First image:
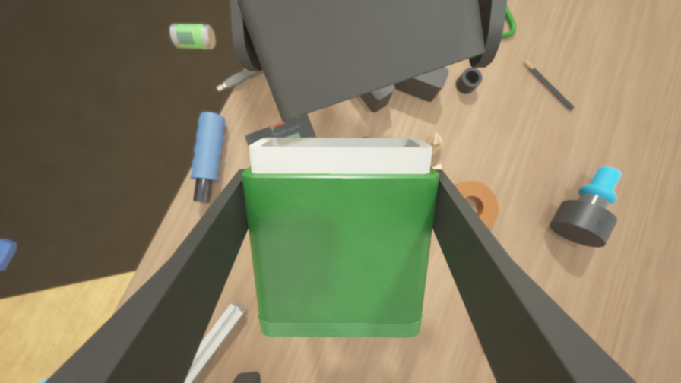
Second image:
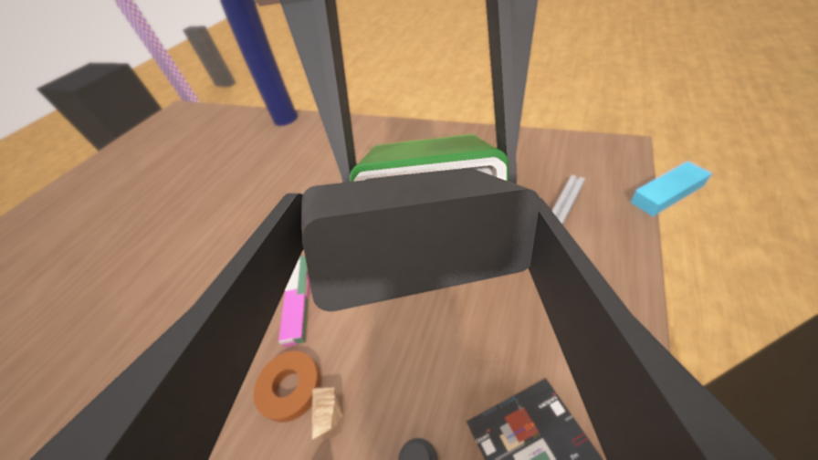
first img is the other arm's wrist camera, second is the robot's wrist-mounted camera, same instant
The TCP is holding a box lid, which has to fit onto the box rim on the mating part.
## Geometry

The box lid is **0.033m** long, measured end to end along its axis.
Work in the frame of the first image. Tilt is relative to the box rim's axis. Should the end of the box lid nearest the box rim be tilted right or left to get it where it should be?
left
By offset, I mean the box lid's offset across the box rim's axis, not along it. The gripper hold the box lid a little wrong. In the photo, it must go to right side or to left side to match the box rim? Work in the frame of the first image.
Left side
